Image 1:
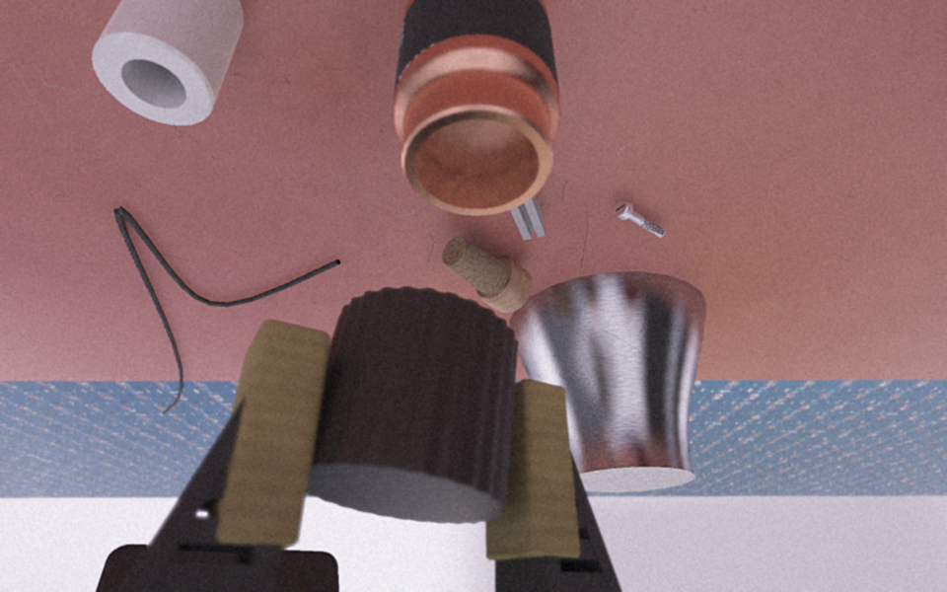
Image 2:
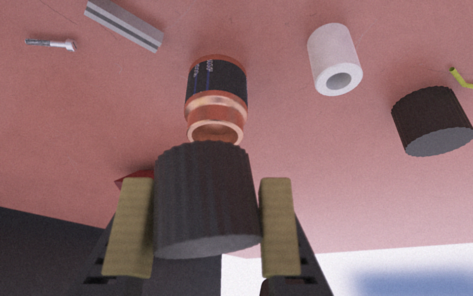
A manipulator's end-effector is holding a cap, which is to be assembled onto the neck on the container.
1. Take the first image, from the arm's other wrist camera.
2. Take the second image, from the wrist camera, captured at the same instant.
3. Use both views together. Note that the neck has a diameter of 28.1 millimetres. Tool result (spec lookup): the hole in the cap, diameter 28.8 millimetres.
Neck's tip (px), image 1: (477, 169)
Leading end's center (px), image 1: (428, 339)
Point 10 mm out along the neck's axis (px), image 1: (477, 211)
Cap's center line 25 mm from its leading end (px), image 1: (403, 469)
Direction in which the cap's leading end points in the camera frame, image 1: [0.12, -0.82, 0.56]
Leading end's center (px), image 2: (203, 164)
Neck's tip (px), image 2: (215, 137)
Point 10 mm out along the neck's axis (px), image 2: (214, 154)
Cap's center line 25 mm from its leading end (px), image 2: (209, 233)
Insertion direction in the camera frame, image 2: [0.00, -0.87, 0.49]
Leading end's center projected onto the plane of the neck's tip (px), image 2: (206, 109)
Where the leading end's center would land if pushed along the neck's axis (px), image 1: (433, 232)
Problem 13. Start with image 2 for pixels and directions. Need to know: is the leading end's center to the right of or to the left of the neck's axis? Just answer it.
Left
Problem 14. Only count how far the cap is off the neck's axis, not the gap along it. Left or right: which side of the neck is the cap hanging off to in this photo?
left
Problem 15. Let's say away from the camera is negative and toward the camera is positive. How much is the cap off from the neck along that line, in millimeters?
+21.1 mm
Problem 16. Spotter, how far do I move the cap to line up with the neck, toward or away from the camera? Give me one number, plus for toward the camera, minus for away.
-21.1 mm
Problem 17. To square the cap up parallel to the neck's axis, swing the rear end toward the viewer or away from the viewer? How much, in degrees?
Away, 1°
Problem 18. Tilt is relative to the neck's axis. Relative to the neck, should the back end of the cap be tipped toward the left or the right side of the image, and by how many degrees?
Toward the left side, 8 degrees
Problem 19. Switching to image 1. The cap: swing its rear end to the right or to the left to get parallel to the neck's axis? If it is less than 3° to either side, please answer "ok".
Right
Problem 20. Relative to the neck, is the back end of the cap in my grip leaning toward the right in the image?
No
